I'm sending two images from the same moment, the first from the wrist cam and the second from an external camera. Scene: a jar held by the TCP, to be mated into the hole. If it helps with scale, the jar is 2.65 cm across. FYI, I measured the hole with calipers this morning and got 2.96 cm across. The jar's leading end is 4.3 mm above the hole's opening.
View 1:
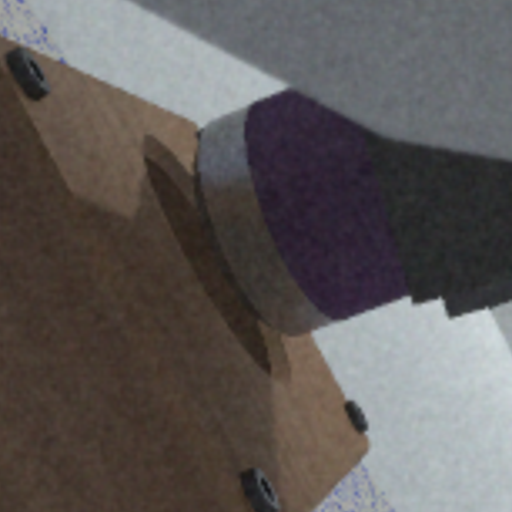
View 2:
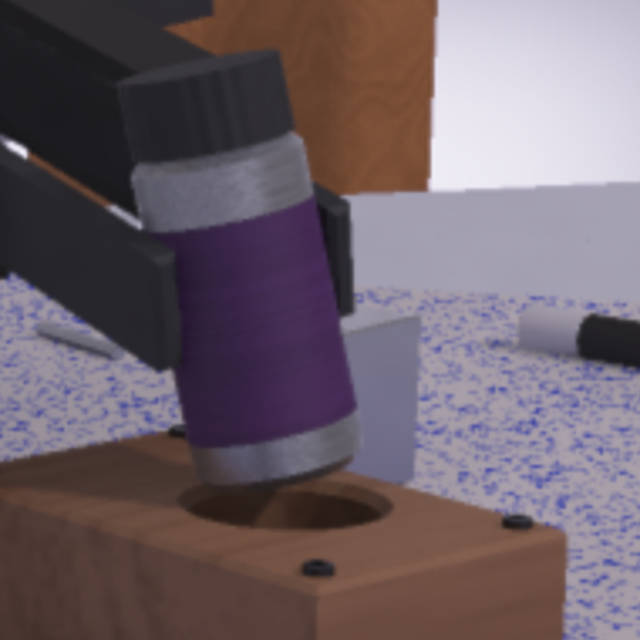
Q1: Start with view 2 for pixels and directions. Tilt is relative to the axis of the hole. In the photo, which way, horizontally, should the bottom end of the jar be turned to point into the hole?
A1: Left

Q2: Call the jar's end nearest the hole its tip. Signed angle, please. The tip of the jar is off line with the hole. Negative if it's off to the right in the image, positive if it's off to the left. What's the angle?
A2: -13°

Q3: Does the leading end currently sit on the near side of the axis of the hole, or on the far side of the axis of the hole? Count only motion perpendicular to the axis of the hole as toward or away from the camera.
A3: far side

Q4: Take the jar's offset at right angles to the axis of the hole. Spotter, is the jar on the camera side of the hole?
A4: No

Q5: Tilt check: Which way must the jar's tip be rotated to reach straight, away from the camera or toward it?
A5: The tip must be rotated 2° away from the camera.

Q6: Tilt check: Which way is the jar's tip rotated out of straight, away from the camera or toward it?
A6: The tip is rotated 2° toward the camera.

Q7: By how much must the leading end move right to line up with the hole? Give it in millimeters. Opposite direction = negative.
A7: +0.6
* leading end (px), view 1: [243, 234]
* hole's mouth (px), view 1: [219, 260]
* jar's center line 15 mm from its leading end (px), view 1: [358, 189]
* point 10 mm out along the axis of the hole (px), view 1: [293, 220]
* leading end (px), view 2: [282, 471]
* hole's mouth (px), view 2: [285, 502]
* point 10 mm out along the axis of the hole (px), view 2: [287, 439]
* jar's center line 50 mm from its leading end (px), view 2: [216, 155]
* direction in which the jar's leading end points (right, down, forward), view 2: [0.19, 0.97, 0.16]
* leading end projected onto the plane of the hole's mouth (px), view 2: [281, 499]
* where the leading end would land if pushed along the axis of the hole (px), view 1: [211, 252]

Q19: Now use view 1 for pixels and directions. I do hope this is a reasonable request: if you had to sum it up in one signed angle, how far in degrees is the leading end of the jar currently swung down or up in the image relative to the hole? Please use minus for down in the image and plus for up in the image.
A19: +7°

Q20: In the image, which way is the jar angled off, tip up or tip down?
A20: Tip up

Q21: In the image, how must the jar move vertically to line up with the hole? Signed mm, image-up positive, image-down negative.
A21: -1.3 mm

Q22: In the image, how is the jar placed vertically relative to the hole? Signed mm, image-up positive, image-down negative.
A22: +1.3 mm
